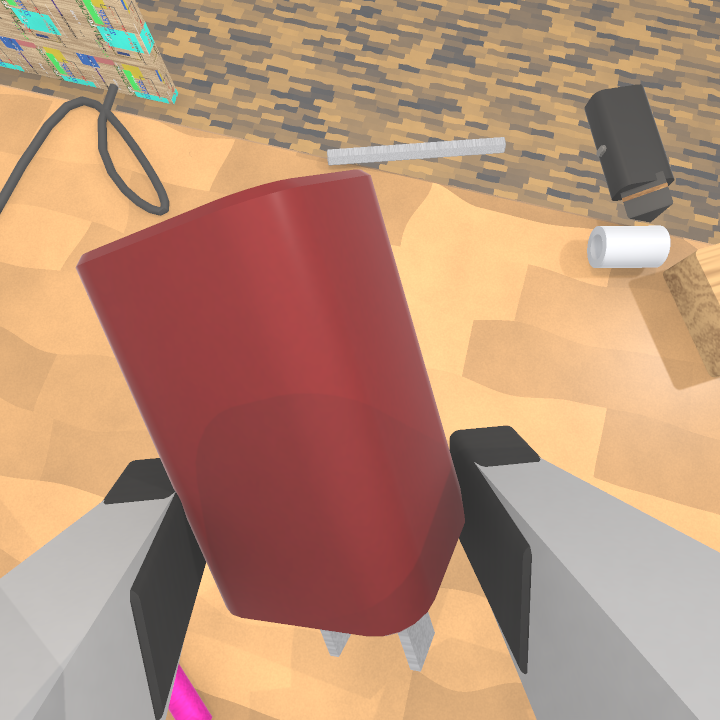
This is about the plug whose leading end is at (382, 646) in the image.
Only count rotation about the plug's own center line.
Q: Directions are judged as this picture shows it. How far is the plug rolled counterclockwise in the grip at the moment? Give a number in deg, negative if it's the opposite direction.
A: -31
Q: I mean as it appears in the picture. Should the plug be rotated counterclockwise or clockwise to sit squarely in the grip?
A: Counterclockwise
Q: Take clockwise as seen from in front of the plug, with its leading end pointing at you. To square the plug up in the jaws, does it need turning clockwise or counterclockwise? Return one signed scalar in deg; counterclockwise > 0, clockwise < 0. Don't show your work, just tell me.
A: -31
